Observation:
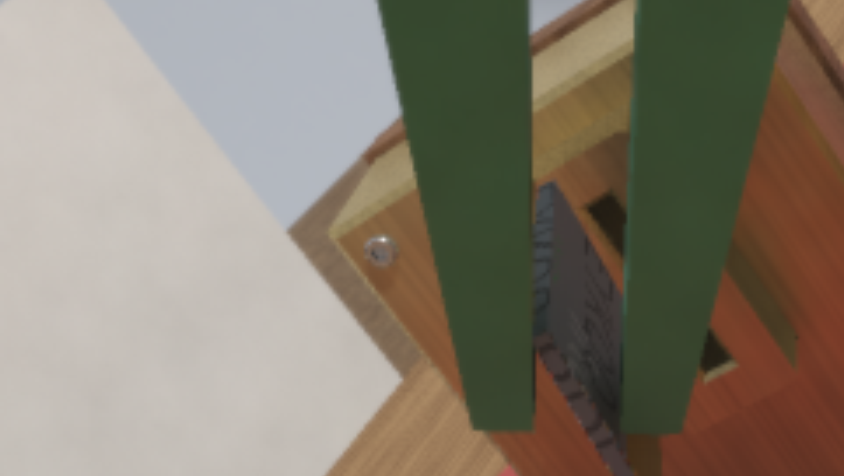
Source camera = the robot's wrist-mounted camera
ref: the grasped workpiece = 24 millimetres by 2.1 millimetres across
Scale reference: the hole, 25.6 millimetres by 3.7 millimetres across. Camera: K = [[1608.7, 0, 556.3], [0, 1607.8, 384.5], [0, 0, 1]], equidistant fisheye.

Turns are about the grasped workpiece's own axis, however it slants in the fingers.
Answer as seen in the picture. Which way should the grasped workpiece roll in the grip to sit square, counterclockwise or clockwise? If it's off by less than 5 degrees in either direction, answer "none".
Clockwise
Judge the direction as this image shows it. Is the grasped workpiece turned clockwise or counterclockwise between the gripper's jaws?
Counterclockwise
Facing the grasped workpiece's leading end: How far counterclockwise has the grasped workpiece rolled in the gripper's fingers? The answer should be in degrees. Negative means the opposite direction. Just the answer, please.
-28
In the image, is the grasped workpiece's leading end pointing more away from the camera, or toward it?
Away
